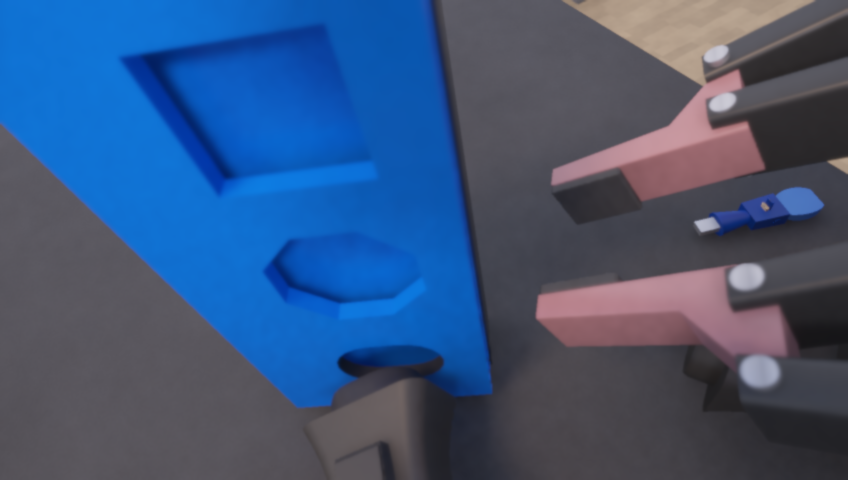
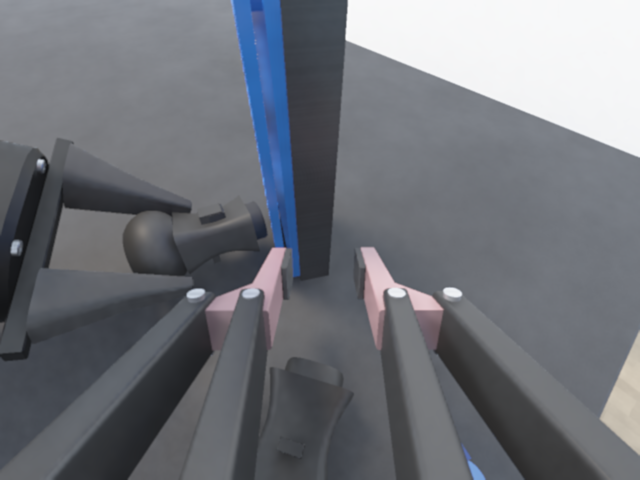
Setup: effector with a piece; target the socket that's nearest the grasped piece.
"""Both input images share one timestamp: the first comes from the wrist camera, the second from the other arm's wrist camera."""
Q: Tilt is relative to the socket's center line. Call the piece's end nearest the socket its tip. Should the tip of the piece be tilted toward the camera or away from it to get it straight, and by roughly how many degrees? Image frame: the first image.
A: Toward the camera, 4°

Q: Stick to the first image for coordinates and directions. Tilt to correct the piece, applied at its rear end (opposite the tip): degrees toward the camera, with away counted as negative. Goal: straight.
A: -4°

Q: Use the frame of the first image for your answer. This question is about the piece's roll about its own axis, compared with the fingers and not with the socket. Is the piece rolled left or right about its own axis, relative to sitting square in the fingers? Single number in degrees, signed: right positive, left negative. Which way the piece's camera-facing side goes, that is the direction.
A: -30

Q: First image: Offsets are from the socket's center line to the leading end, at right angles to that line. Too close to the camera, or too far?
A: Too far.

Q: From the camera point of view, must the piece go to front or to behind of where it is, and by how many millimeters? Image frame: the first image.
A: To front, 4.0 mm

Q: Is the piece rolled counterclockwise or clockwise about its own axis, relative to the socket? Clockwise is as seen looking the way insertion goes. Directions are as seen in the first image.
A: counterclockwise

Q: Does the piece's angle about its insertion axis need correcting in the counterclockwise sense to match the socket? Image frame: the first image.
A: No.

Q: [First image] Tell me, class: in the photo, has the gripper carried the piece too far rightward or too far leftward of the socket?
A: It has carried it too far leftward.

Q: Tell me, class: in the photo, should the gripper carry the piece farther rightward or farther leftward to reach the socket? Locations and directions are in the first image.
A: It should carry it farther rightward.

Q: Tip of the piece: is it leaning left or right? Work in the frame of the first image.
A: Left.

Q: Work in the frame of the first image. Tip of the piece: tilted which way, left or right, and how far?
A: 11° to the left
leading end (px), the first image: [377, 388]
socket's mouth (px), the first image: [390, 363]
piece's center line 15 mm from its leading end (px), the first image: [387, 452]
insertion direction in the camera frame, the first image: [-0.01, -0.79, 0.61]
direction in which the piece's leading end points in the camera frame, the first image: [-0.20, -0.74, 0.64]
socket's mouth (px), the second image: [270, 218]
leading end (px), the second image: [261, 218]
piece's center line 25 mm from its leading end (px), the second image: [213, 232]
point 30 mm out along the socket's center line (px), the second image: [210, 228]
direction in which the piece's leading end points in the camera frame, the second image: [0.91, -0.30, 0.30]
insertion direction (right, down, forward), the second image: [0.97, -0.18, 0.16]
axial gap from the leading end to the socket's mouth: 4.6 mm
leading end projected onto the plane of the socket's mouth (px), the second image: [269, 217]
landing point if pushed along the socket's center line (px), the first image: [378, 370]

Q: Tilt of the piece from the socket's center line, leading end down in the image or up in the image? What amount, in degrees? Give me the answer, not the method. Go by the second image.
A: 7° up

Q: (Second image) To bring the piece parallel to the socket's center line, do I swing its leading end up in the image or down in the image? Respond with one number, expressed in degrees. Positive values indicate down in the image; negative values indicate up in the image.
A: 7

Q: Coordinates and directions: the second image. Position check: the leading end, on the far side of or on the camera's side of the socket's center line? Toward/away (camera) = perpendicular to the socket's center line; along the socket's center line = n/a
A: far side

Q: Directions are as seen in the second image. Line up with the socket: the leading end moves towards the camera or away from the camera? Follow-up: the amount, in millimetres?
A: 4.9 mm towards
